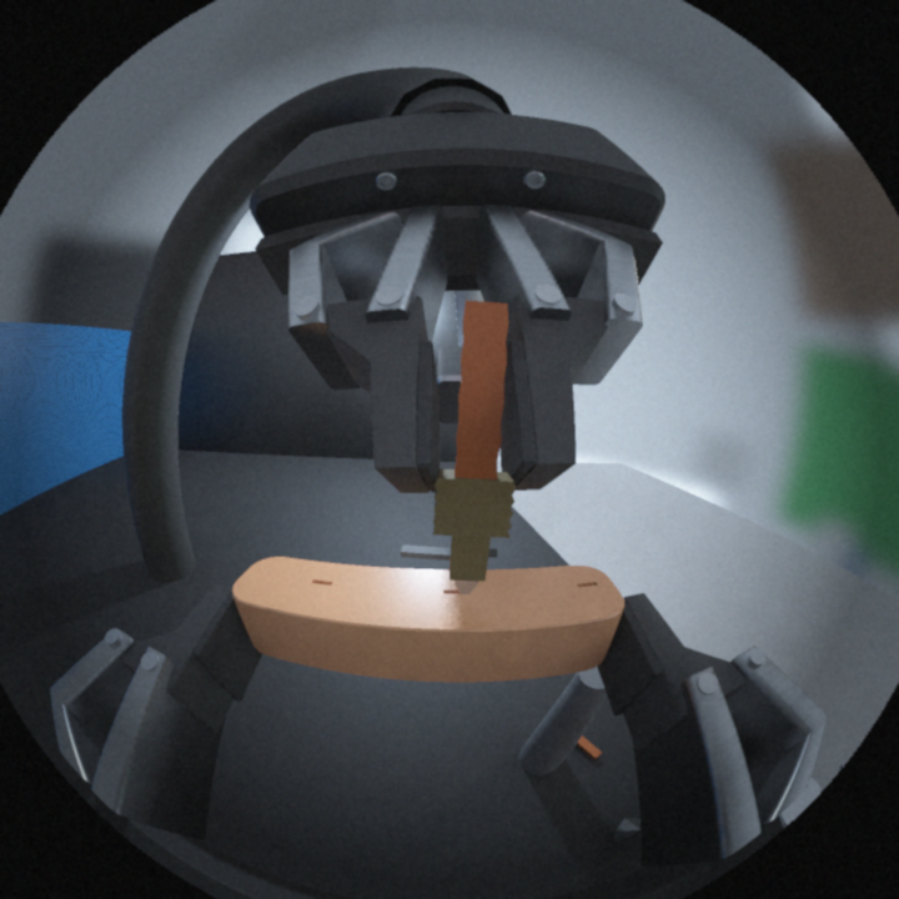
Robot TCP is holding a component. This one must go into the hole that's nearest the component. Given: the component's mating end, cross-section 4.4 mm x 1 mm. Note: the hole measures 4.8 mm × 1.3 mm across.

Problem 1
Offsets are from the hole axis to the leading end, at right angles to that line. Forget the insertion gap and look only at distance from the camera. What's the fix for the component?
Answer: Move it away from the camera.
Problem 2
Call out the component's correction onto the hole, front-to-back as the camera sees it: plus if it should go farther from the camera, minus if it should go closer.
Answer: +2.7 mm
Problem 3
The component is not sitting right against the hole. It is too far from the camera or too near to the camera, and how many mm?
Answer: Too near to the camera, by 2.7 mm.
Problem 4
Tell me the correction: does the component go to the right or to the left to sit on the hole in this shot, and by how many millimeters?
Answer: To the left, 2.0 millimeters
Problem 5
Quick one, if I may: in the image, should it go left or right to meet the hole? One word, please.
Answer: left
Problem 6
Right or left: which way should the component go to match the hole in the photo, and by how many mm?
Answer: Left, 2.0 mm
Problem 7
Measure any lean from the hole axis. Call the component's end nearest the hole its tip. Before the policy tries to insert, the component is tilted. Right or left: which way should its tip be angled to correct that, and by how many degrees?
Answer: Right, 3 degrees
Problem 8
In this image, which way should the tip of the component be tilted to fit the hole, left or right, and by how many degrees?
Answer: Right, 3 degrees
